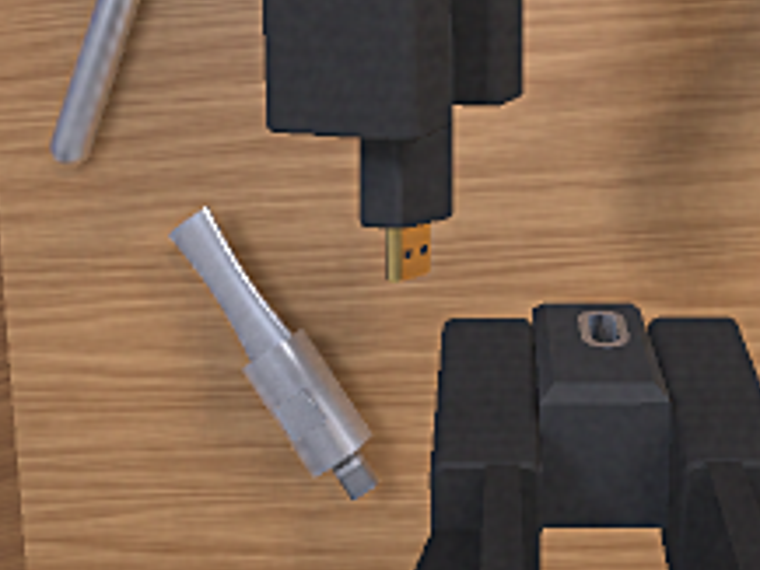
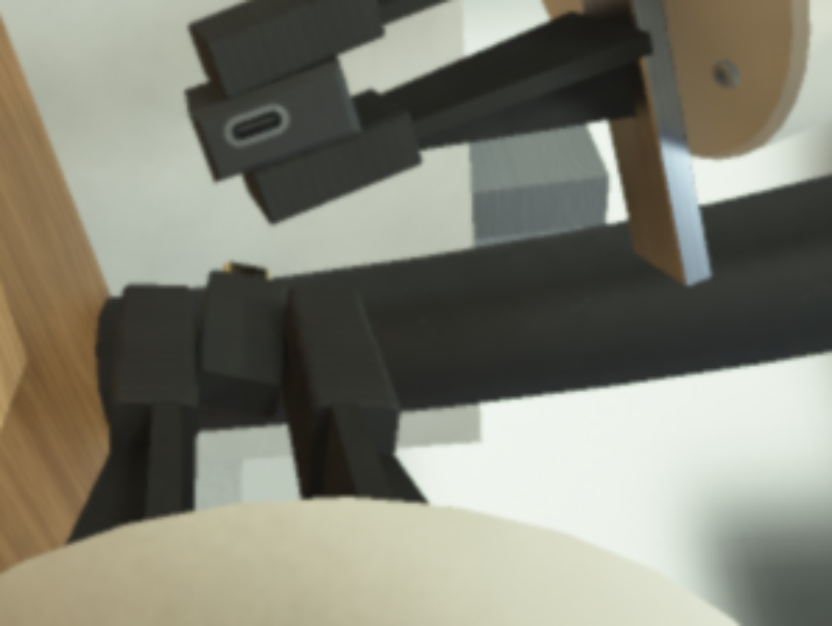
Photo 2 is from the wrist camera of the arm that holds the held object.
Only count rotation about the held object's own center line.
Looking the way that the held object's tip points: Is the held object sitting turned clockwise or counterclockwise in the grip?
clockwise
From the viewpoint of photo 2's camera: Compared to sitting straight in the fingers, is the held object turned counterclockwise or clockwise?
clockwise
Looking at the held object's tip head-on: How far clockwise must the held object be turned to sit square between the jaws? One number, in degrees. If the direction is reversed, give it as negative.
8
